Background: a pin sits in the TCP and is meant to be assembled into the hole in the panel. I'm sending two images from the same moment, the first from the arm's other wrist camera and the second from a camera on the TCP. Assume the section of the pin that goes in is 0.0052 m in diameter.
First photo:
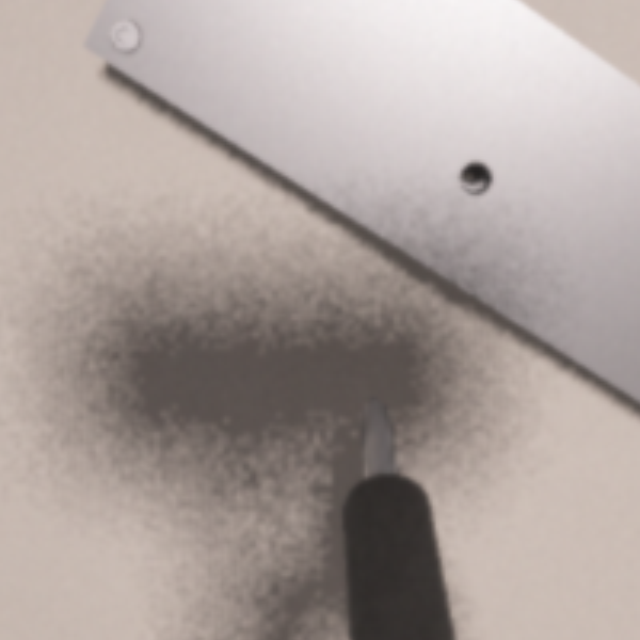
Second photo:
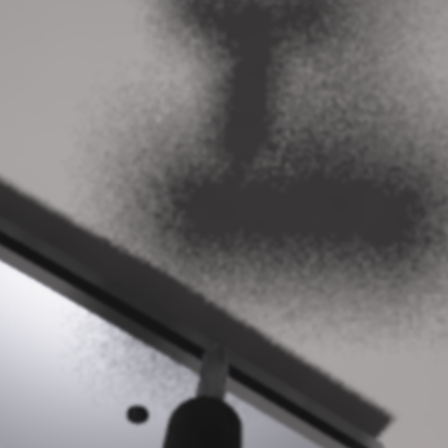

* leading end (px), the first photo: (373, 398)
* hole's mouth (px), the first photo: (475, 178)
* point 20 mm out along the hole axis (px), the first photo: (481, 192)
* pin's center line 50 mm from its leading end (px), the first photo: (391, 549)
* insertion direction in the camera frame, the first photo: [0.00, -0.37, 0.93]
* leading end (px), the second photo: (217, 345)
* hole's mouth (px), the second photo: (137, 414)
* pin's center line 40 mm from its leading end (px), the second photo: (205, 431)
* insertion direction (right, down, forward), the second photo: [0.03, -0.58, 0.81]
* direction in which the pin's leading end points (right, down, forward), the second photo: [0.11, -0.46, 0.88]
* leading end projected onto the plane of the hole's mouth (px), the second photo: (215, 293)
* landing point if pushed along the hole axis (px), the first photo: (377, 363)
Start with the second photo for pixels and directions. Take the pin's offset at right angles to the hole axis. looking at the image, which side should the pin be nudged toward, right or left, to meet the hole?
left
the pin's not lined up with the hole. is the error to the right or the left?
to the right
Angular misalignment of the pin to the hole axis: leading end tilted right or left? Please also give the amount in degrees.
right, 5°
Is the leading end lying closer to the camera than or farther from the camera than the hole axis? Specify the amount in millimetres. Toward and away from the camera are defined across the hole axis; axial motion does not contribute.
closer, 33.1 mm
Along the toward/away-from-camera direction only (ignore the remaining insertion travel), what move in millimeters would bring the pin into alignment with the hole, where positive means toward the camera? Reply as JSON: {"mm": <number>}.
{"mm": -33.1}
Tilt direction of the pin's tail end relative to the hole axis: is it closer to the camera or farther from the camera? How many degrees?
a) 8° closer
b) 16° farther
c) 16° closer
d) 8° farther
a
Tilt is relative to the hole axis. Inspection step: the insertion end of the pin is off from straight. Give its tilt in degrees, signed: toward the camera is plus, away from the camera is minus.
-8°
